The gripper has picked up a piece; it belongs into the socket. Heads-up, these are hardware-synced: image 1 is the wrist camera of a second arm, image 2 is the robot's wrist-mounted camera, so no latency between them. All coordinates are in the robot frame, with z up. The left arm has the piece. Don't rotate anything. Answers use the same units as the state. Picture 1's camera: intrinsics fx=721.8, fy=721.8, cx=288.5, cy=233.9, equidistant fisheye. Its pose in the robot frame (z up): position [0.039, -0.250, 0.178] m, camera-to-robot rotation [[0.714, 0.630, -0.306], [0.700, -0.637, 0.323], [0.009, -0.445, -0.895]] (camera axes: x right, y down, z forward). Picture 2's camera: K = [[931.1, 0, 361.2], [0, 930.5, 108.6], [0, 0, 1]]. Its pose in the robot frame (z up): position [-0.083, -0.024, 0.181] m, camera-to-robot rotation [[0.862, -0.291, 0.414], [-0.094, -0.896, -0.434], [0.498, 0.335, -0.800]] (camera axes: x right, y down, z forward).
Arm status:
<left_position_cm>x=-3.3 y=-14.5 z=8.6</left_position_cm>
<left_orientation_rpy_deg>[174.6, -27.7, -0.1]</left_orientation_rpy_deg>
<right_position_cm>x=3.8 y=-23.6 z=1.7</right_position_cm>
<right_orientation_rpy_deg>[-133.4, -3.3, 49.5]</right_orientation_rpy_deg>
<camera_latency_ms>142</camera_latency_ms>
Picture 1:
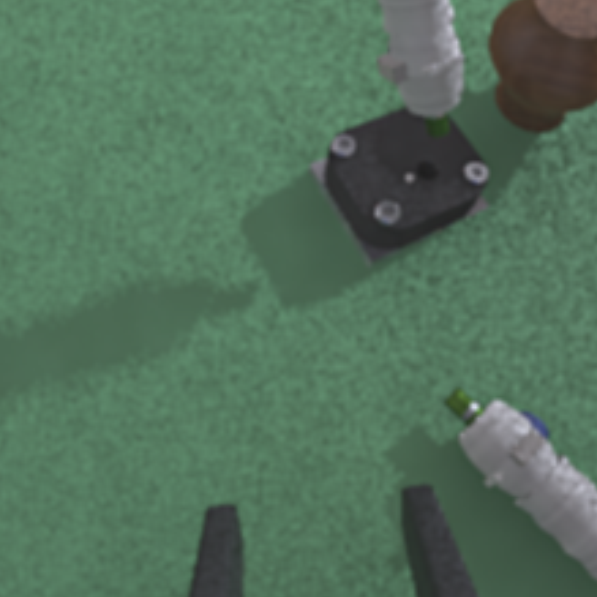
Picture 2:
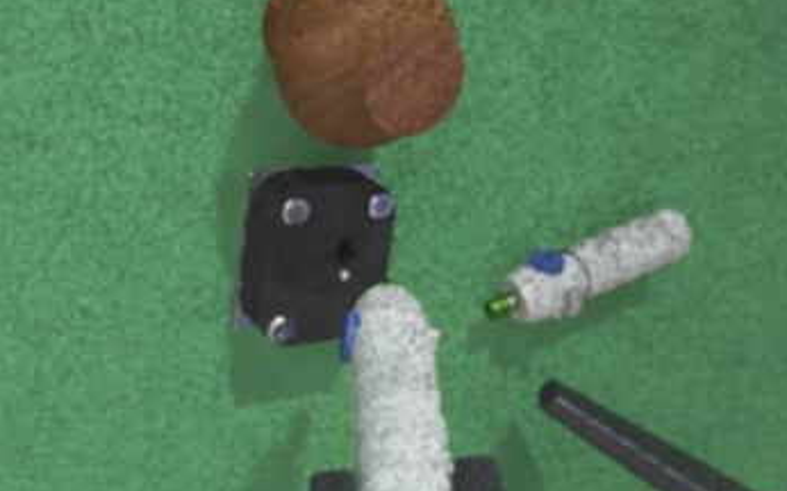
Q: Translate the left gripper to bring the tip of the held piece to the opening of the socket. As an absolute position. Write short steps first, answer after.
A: Now at x=-3.3 y=-14.5 z=8.6
Move by x=0.1 y=0.0 z=-1.8
x: -3.3 + 0.1 = -3.2
y: -14.5 + 0.0 = -14.5
z: 8.6 - 1.8 = 6.8
So: x=-3.2 y=-14.5 z=6.8
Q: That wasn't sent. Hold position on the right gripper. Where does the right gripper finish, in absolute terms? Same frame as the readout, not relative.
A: x=3.8 y=-23.6 z=1.7
